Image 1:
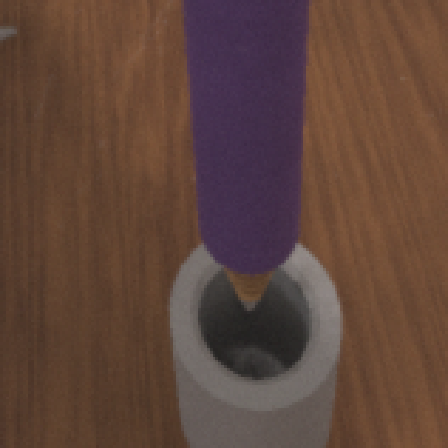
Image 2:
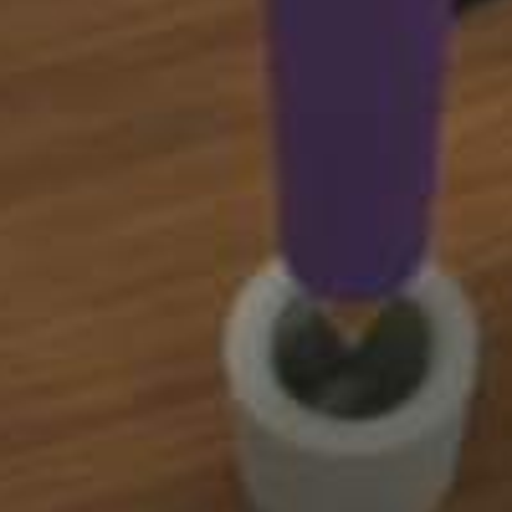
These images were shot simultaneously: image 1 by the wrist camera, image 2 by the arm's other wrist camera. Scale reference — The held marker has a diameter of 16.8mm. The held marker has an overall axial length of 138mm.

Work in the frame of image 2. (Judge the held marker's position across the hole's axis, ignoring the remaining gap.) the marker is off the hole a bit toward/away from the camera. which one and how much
toward, 1.0 mm
